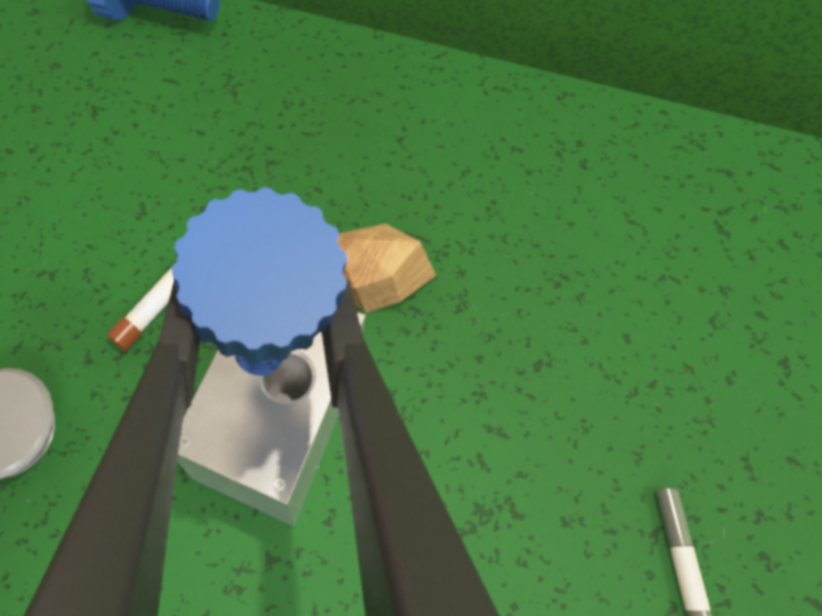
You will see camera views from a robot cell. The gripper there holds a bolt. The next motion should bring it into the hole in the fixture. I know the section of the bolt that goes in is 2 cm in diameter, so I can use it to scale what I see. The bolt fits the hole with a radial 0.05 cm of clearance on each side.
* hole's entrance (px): [287, 375]
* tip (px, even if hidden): [259, 351]
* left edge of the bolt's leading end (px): [236, 355]
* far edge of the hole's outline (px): [282, 352]
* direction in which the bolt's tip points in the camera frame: [0.00, 0.42, 0.91]
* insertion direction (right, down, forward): [0.08, 0.49, 0.87]
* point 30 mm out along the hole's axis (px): [283, 348]
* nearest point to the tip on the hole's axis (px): [283, 353]
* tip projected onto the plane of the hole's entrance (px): [264, 373]
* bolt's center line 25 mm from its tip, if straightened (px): [253, 325]
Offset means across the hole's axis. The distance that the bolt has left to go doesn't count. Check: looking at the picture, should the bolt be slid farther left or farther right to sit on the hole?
Farther right
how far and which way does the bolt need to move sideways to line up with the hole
9.0 mm right
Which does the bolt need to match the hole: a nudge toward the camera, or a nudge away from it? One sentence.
It needs a nudge toward the camera.
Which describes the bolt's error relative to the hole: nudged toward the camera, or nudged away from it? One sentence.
It's nudged away from the camera.
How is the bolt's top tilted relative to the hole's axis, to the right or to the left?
right
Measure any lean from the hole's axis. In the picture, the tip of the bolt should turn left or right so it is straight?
right
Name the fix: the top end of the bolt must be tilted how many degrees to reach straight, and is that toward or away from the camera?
6 degrees away from the camera
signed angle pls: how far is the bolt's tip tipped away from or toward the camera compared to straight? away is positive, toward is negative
+6°
